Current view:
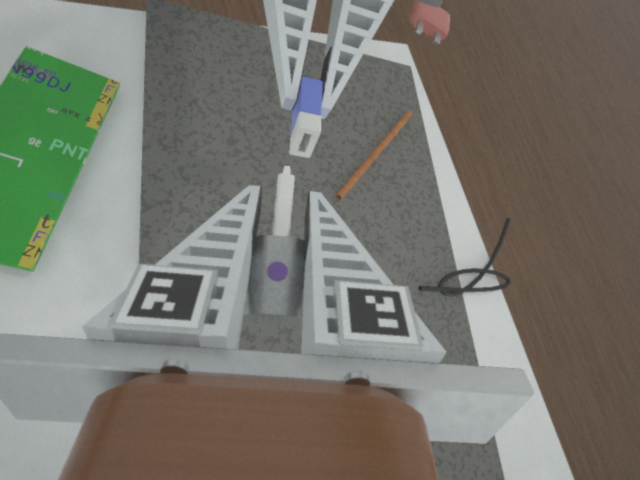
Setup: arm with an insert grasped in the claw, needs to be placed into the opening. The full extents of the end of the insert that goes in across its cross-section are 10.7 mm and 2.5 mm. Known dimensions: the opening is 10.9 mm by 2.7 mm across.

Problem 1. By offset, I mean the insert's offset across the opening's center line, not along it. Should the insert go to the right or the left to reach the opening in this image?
The right

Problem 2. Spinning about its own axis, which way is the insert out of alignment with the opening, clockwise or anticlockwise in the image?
It's out anticlockwise.

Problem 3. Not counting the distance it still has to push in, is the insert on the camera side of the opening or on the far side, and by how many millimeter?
On the far side, 4.6 mm.

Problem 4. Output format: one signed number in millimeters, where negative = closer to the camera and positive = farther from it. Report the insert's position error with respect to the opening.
4.6
